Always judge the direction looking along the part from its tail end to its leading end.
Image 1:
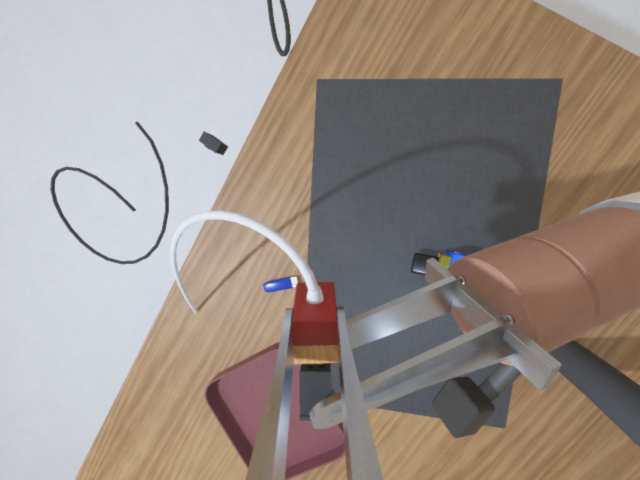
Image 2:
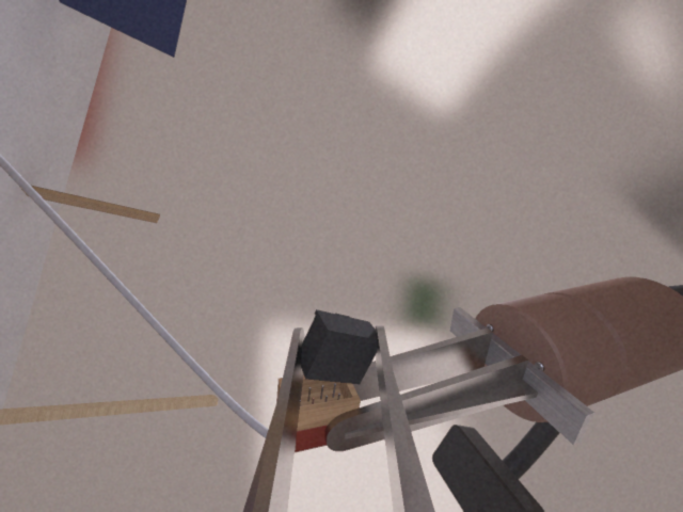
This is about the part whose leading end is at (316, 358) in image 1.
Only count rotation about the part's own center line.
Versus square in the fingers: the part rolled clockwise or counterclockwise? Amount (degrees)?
25° counterclockwise
